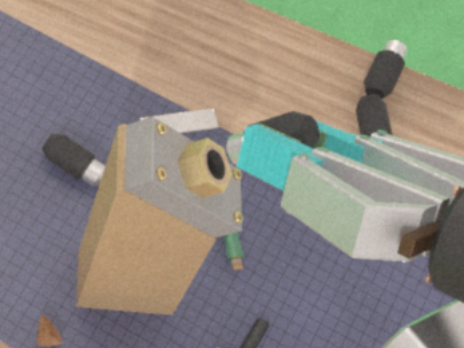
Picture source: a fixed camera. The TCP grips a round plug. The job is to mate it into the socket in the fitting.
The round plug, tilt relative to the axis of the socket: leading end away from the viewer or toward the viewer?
Away
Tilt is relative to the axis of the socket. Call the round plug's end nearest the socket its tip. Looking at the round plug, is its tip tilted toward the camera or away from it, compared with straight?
away
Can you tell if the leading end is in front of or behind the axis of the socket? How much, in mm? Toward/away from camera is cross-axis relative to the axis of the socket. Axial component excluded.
In front, 23 mm
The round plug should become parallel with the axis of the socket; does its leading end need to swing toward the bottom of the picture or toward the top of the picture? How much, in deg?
Down, 1°
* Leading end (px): (234, 151)
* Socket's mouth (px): (215, 164)
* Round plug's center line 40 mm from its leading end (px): (301, 131)
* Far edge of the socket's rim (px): (223, 162)
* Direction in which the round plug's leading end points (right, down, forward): [-0.61, 0.24, 0.76]
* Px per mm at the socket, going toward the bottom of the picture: 2.0
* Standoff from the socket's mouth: 26 mm
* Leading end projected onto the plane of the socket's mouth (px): (191, 165)
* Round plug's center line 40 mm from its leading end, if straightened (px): (307, 128)
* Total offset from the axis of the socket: 23 mm
